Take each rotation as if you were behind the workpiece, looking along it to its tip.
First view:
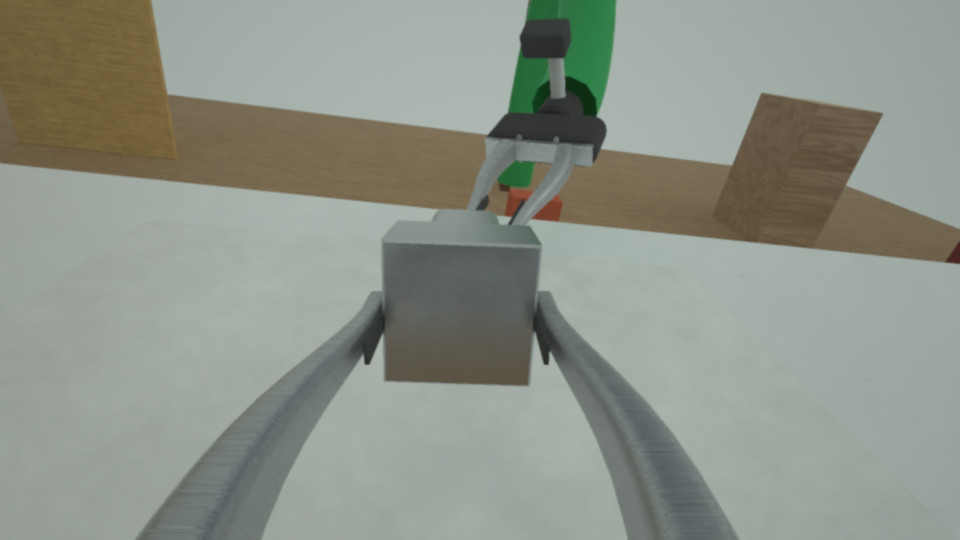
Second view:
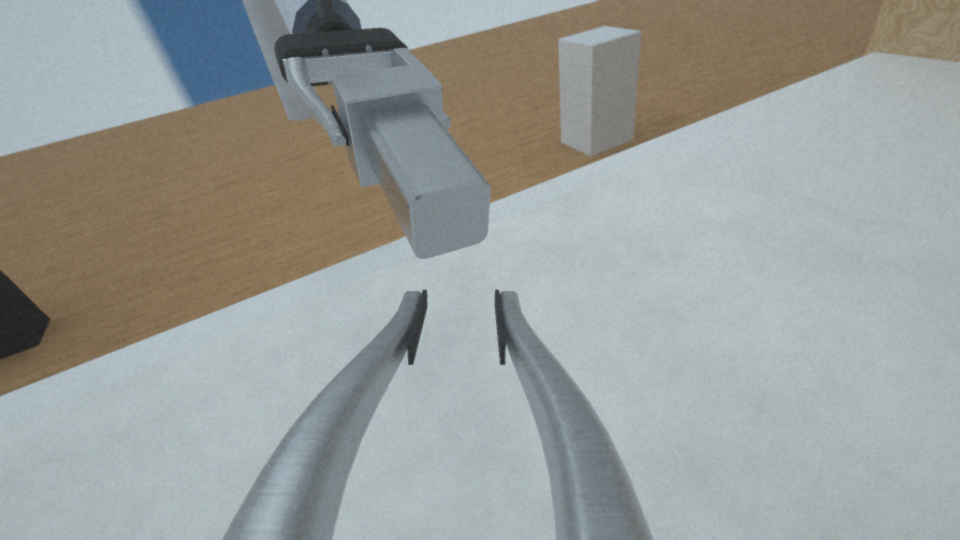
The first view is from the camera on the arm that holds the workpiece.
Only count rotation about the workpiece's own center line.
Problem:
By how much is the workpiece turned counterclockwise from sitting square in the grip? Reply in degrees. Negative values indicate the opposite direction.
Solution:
-2
